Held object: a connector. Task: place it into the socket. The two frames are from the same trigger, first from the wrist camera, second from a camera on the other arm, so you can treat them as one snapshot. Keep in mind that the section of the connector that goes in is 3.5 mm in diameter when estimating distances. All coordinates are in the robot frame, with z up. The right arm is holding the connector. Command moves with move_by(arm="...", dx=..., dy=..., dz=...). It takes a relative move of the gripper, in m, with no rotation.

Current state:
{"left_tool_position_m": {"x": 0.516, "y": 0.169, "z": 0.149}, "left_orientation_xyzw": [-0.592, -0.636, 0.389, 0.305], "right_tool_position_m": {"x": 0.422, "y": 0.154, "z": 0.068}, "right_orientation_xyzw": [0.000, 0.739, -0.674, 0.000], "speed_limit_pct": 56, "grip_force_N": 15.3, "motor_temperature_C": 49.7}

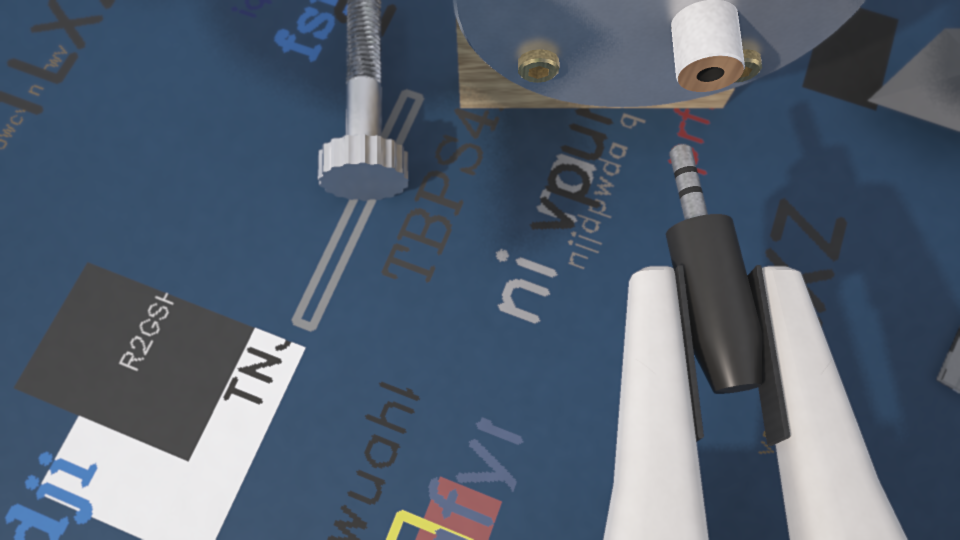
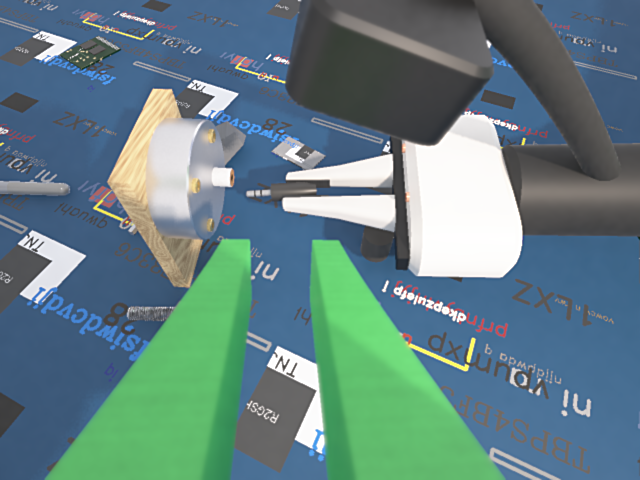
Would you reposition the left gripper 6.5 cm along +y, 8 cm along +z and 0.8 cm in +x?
move_by(arm="left", dx=0.008, dy=0.065, dz=0.080)
